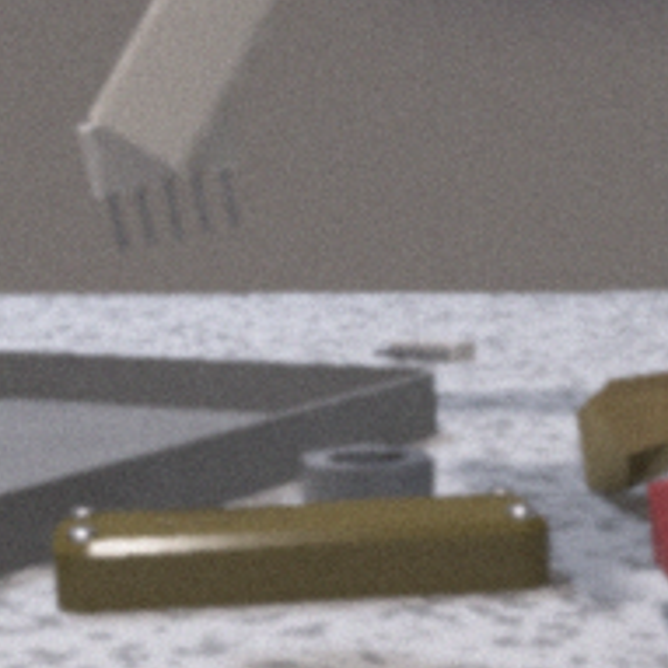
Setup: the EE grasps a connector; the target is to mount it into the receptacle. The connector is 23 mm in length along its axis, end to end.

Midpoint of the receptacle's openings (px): (225, 521)
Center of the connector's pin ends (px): (180, 238)
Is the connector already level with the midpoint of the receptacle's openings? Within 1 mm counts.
No
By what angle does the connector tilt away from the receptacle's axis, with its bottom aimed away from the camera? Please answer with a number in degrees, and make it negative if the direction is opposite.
5
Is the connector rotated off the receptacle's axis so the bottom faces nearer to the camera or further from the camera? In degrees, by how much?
Further, 5 deg
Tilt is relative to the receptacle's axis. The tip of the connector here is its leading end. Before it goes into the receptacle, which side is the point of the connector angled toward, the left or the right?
It's angled toward the right.
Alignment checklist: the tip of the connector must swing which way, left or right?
left
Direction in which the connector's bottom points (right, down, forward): [0.22, 0.94, 0.25]
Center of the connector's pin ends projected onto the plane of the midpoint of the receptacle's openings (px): (192, 523)
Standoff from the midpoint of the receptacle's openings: 51.7 mm
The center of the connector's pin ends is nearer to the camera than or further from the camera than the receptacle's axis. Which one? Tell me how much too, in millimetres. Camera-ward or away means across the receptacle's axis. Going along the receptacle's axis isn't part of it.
Can't tell exactly from this view: probably between 11.0 mm nearer and 3.0 mm further. A closer look or another angle would help.
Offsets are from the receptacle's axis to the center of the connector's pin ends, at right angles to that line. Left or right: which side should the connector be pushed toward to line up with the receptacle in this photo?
right
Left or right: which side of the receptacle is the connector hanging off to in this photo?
left
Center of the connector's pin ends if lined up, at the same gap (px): (213, 237)
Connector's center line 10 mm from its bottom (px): (167, 184)
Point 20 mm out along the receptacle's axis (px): (221, 412)
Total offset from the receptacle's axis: 6.0 mm
